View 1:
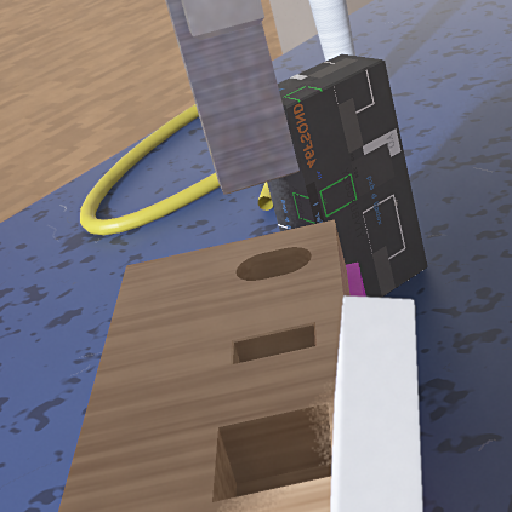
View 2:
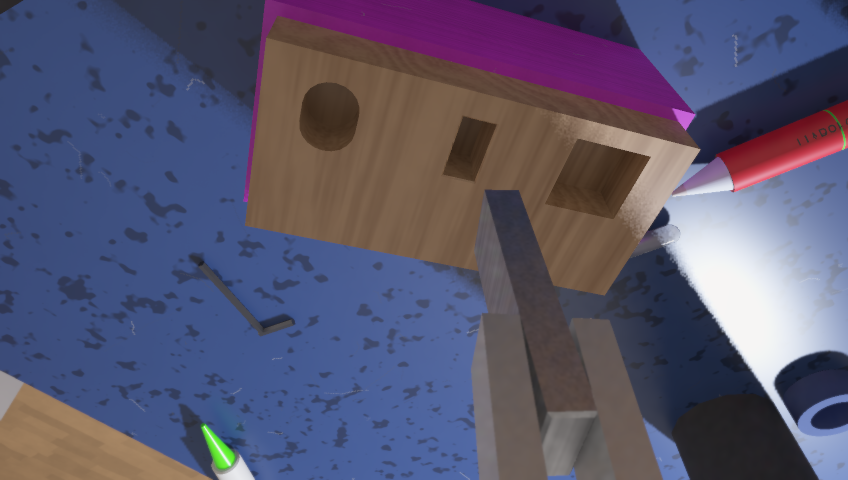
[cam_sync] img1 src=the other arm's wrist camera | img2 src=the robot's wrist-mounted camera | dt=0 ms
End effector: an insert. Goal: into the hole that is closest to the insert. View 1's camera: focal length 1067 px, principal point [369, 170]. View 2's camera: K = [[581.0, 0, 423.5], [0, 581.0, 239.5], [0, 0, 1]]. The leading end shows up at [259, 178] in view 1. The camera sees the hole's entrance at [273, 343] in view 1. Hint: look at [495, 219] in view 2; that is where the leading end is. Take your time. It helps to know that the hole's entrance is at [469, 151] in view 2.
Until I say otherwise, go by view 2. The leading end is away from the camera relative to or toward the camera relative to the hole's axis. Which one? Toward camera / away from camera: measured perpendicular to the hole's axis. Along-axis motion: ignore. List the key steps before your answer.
View 2: leading end at [495, 219], hole at [469, 151]
View 1: leading end at [259, 178], hole at [273, 343]
Let g be the gap along the axis, d the offset away from view 2's camera, and s the offset to the right in view 2
s ≈ 2.8 mm
In view 2 it looks 14.4 mm out along the axis: 0.51 g + 0.86 d - 0.02 s = 14.4
In view 1 it looks 31.5 mm out along the axis: 0.86 g - 0.17 d - 0.48 s = 31.5
Solving: g = 37.2 mm, d = -5.2 mm
So: toward
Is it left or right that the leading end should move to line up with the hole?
left
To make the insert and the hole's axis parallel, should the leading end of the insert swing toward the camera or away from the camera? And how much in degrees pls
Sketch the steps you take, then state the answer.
Leading end at [495, 219]
50 mm back along its center line: [560, 447]
If it were straight, that would be at [542, 446]
The difference has a component of 4.6 px away from the camera
At about 4.06 px/mm, that's 4.6 / 4.06 = 1.1 mm
Its rear end leans asin(1.1 / 50) = 1° that way, so its leading end points toward the camera
So: away, 1 degree
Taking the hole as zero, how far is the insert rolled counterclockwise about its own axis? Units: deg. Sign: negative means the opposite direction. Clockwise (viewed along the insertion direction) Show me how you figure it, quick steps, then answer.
Across its leading end, its midline runs from [481, 219] to [508, 220]
Matched to the hole, that would run from [481, 217] to [508, 222]
So it's rolled about 11° counterclockwise
So: +11
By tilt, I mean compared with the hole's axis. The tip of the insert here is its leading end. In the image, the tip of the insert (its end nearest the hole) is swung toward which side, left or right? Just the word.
left
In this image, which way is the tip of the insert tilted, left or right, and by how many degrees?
Left, 3 degrees
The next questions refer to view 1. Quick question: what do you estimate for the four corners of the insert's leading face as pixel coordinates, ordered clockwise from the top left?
[221, 183], [290, 162], [296, 172], [226, 194]
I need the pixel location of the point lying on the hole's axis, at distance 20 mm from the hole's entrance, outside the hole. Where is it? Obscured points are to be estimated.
[250, 260]
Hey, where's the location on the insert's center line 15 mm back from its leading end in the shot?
[240, 108]
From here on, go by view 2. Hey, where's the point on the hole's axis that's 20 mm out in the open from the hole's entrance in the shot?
[476, 195]
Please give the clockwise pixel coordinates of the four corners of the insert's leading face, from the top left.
[486, 190], [514, 190], [503, 247], [476, 246]
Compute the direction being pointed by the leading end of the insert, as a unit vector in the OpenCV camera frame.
[-0.08, -0.64, 0.77]
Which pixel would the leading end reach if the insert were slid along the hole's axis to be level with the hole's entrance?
[476, 130]
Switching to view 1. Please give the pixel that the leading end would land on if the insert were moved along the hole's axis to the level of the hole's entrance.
[301, 336]
